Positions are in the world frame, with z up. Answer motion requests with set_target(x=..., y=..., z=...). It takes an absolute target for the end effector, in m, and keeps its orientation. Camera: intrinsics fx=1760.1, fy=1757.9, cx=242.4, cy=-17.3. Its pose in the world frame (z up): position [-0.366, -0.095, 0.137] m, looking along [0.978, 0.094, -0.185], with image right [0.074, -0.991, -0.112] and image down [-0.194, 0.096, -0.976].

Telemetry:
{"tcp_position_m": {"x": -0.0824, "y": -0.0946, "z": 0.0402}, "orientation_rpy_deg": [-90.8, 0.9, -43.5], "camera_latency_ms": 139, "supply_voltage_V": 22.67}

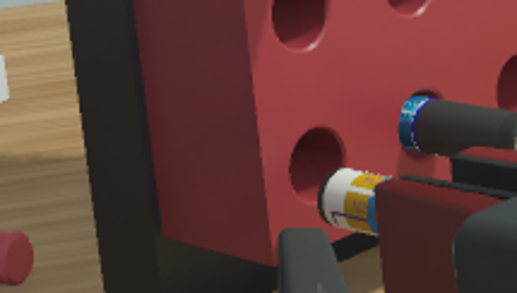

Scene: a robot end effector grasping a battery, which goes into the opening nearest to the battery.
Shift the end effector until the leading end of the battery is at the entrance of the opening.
set_target(x=-0.0751, y=-0.0915, z=0.0439)
